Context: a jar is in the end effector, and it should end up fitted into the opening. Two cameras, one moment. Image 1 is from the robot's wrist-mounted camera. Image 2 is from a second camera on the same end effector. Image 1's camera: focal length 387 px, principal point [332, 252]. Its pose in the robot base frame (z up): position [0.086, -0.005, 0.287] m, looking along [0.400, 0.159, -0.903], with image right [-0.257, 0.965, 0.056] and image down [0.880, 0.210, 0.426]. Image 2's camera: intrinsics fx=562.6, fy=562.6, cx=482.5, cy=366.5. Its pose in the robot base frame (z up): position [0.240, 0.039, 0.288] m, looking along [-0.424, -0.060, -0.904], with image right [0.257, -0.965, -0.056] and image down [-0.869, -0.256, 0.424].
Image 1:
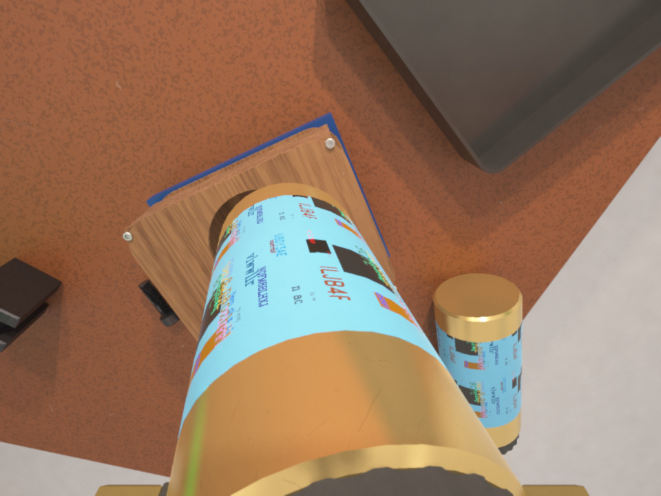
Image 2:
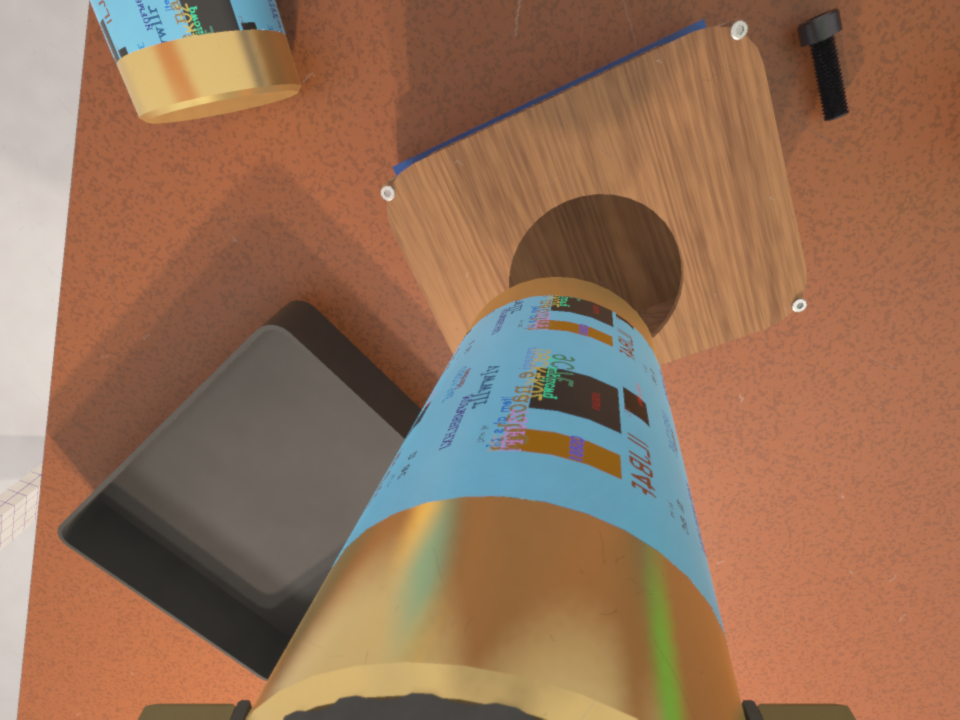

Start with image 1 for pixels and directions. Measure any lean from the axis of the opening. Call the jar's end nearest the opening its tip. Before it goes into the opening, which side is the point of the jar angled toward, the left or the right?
It's angled toward the left.
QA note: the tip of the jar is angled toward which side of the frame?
Left
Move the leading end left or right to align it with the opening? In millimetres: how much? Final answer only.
left, 12.5 mm
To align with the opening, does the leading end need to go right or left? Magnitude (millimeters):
left, 12.5 mm
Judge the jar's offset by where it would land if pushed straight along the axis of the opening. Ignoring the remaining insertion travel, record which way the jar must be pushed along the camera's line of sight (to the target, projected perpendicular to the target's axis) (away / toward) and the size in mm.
Away, 20.5 mm
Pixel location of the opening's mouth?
[265, 243]
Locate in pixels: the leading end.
[288, 247]
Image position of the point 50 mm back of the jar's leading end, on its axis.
[299, 302]
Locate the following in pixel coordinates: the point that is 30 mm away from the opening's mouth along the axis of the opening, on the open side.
[260, 266]
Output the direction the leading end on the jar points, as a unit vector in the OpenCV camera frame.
[-0.18, -0.42, 0.89]
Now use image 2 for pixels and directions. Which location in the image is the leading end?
[556, 369]
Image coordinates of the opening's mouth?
[595, 283]
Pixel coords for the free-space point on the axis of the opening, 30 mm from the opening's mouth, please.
[605, 308]
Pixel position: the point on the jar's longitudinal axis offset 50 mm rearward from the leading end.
[544, 450]
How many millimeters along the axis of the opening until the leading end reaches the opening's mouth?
44.2 mm
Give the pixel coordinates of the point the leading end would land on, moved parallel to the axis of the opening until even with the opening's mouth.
[550, 323]
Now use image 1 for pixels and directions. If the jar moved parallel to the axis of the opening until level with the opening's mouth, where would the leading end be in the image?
[292, 216]
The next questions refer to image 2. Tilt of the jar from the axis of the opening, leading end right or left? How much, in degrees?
right, 7°
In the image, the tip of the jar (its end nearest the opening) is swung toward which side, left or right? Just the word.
right
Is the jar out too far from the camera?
Yes
